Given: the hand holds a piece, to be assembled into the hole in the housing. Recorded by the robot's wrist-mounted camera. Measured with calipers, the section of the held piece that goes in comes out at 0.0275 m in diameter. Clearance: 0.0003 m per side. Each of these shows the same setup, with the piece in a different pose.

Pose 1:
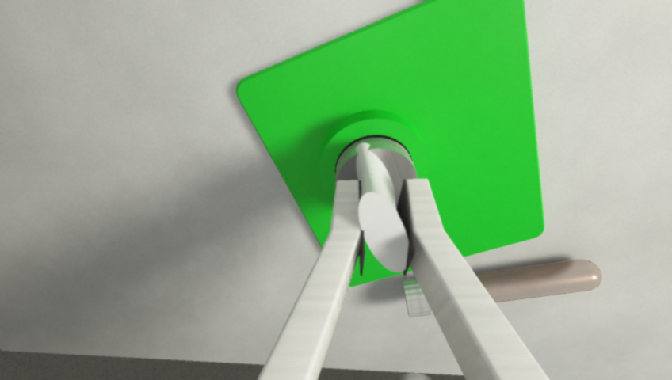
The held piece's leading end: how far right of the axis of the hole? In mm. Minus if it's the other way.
0
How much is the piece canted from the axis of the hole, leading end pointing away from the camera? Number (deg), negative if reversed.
0.0
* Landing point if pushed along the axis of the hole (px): (373, 170)

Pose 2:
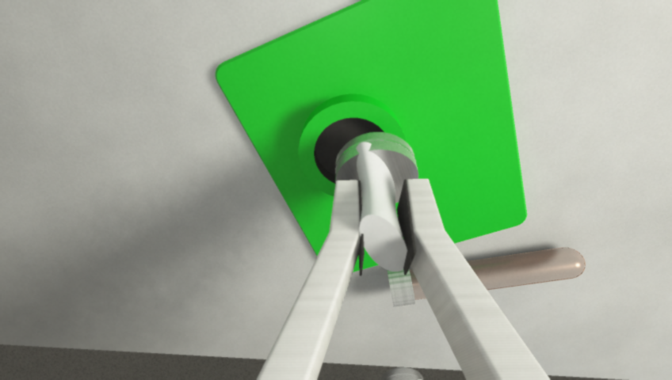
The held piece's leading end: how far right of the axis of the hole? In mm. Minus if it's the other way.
7
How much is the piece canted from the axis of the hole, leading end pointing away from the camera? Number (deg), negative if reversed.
-15.0
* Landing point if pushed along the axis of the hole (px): (373, 155)

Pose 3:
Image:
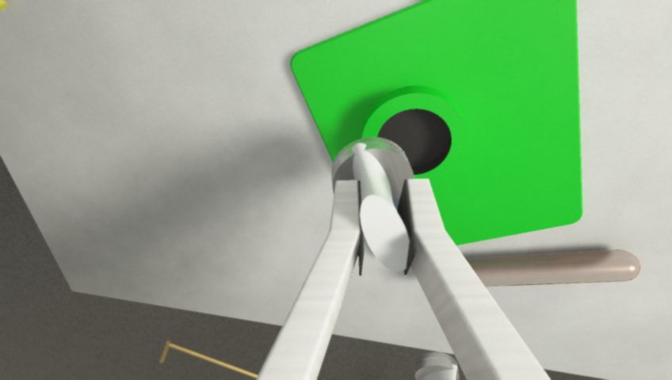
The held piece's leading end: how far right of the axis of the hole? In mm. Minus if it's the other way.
-16
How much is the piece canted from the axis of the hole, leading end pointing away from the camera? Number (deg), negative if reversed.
-1.1
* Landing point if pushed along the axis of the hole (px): (371, 151)
